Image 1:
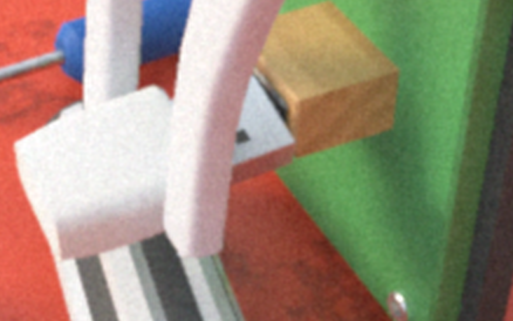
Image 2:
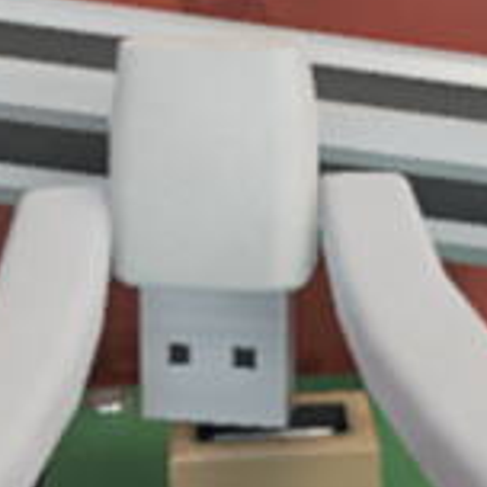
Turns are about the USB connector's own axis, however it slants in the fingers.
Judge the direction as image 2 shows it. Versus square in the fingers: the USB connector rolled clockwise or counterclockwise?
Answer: clockwise
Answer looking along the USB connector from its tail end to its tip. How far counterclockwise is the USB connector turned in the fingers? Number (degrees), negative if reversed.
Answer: -13
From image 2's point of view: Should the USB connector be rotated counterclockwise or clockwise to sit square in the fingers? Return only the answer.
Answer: counterclockwise
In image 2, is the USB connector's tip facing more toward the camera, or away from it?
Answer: away
